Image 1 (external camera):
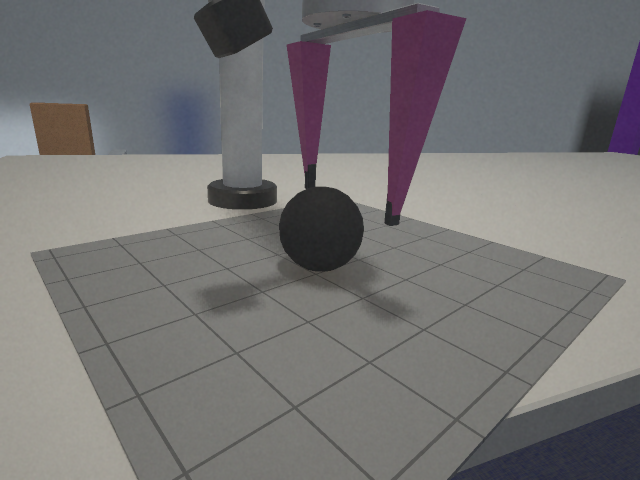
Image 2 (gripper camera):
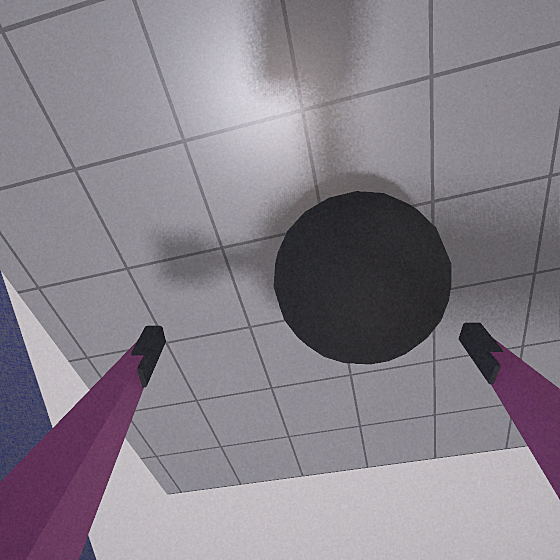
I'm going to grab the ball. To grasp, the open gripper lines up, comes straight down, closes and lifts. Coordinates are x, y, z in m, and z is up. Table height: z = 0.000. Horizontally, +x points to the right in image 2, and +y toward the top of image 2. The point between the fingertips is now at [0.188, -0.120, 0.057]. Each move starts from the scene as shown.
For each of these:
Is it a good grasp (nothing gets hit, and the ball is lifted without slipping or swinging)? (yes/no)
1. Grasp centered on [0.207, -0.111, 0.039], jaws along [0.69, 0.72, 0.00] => yes
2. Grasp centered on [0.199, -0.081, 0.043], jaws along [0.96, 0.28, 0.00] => no
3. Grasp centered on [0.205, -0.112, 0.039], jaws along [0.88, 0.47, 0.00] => yes
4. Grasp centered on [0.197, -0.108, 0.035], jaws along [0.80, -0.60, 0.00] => yes
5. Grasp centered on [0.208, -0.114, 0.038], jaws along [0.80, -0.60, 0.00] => yes
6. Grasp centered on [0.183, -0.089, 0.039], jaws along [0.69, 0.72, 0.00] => no
